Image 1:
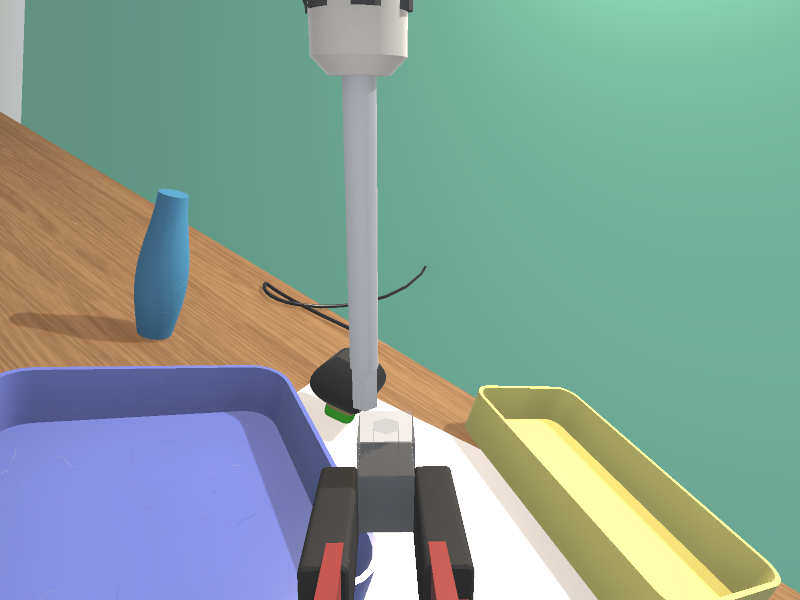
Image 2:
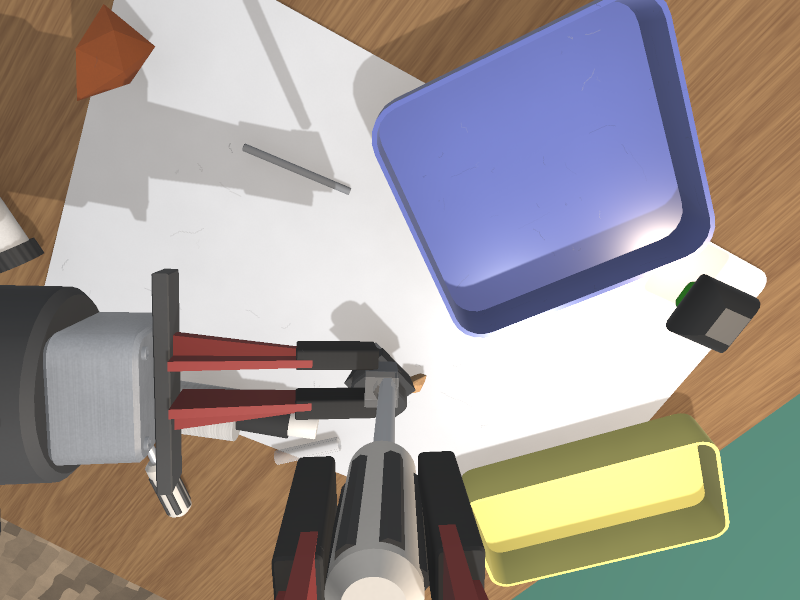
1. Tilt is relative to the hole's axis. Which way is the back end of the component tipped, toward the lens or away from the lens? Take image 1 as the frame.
Toward the lens
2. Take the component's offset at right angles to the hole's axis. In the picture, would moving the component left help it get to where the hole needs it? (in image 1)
No
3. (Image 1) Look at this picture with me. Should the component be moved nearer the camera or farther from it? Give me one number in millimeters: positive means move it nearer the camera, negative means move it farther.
+2.1 mm
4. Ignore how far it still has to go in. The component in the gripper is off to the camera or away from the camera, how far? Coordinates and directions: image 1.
Away from the camera, 2.1 mm.
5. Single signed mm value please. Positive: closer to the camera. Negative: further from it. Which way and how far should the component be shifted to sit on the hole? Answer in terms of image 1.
2.1
